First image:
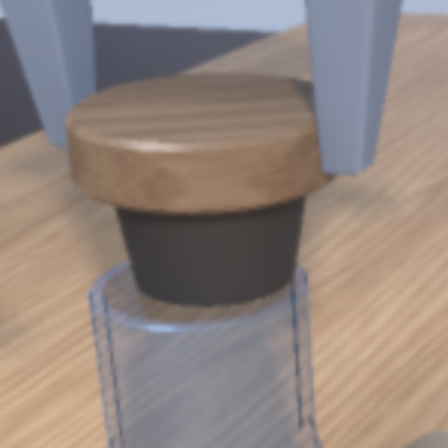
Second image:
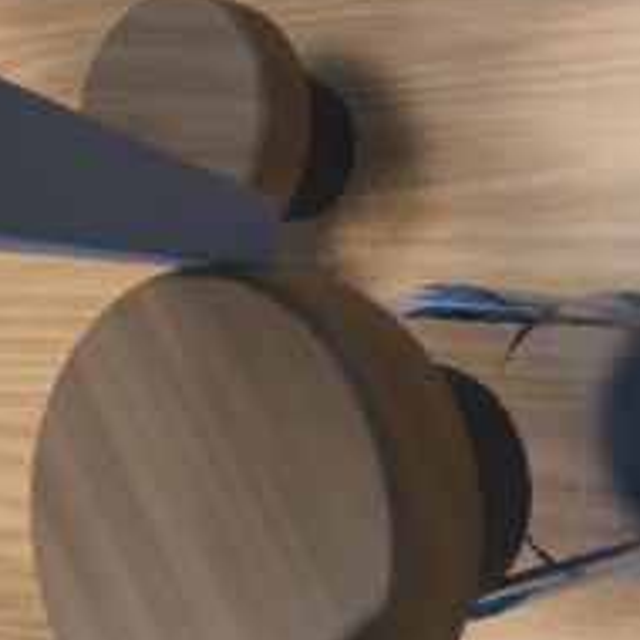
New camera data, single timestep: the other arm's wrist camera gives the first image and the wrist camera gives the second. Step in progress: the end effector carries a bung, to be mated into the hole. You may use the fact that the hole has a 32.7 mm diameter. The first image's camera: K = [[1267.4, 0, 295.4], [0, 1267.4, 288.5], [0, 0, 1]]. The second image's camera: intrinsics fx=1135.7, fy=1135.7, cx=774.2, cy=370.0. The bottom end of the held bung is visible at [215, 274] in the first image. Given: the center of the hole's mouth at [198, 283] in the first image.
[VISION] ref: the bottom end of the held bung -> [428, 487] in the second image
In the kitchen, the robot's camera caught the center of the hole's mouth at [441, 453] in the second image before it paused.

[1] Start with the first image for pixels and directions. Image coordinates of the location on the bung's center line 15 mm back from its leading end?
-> [210, 190]
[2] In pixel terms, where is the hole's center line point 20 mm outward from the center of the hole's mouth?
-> [188, 170]
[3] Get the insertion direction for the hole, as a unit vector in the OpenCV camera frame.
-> [0.05, 0.92, 0.38]
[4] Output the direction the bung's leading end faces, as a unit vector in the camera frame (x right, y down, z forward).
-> [0.03, 0.92, 0.39]
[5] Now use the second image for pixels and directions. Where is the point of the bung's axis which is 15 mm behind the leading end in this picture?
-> [322, 505]
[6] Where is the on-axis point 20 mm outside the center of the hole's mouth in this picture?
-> [299, 467]
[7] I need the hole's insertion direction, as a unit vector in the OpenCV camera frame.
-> [0.40, 0.00, 0.92]
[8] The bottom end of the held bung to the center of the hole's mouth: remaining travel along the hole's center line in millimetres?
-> 2.1 mm
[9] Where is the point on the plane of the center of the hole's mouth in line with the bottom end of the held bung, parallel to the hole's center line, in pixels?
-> [441, 485]
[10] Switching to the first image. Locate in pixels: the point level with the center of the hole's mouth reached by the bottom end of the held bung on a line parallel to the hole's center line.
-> [216, 285]
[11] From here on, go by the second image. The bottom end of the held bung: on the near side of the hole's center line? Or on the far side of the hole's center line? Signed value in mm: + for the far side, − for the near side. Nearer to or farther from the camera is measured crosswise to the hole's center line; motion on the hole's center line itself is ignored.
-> 0.5
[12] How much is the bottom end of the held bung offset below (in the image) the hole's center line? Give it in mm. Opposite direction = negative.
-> 3.5
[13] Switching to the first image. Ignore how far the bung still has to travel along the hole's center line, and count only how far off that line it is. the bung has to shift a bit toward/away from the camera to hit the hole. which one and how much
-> away, 1.9 mm
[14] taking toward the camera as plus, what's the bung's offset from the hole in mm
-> +1.9 mm
